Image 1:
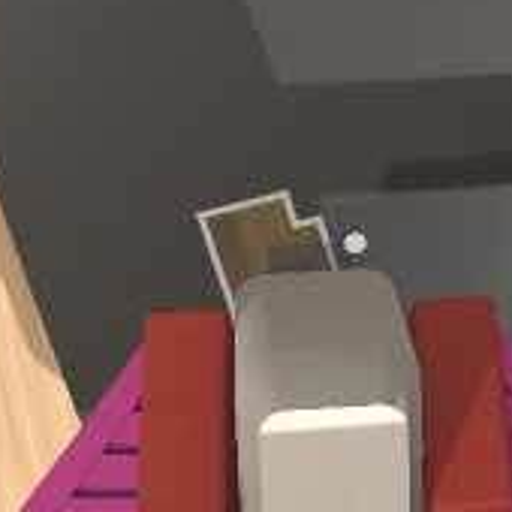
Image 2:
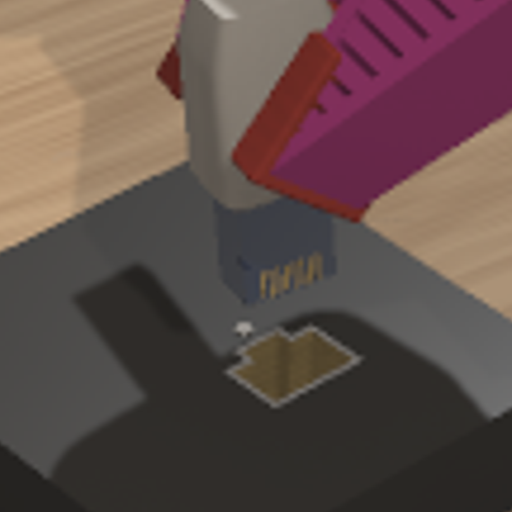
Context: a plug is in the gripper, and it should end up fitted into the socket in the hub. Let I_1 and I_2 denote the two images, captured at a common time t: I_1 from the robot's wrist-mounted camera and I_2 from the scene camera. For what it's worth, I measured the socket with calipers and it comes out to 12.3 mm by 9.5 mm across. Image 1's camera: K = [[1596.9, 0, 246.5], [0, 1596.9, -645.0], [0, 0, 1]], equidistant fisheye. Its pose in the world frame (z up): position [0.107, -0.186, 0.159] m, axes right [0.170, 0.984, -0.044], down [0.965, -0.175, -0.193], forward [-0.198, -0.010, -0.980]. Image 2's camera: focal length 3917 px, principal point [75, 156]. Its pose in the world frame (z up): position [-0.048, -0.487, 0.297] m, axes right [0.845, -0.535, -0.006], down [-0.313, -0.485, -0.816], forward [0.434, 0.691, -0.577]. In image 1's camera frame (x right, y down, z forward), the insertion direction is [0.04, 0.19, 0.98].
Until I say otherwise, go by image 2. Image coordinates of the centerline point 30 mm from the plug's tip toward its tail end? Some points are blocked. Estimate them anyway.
[261, 58]
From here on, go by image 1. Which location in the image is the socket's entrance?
[263, 266]
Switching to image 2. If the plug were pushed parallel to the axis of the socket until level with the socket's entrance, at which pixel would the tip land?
[276, 346]
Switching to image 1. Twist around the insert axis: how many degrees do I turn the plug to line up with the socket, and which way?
14°, counterclockwise
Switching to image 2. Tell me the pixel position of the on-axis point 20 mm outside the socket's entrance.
[298, 226]
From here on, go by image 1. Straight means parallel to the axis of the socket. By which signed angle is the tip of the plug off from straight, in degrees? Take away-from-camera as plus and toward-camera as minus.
+4°
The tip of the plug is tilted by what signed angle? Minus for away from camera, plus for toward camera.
-4°
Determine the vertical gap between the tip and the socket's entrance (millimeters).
10.0 mm
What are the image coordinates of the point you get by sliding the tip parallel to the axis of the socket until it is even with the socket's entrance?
[309, 263]
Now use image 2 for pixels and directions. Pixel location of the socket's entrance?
[294, 366]
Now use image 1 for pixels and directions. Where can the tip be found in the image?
[308, 304]
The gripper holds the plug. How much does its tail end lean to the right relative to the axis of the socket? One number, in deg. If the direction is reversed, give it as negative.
+3
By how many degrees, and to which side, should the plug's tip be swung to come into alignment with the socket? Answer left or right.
3 degrees, right
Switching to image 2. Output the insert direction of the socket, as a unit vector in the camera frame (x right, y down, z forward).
[0.01, 0.82, 0.58]
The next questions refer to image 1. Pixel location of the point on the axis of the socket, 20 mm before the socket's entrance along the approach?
[254, 352]
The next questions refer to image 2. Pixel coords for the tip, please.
[278, 277]
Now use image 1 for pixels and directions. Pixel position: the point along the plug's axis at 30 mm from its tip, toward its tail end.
[327, 436]
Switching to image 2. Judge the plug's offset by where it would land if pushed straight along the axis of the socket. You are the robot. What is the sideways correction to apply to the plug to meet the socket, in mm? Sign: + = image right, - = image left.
+2.1 mm
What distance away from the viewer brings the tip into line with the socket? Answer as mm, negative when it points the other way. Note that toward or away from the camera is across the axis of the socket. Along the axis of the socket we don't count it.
-3.6
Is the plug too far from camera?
Yes
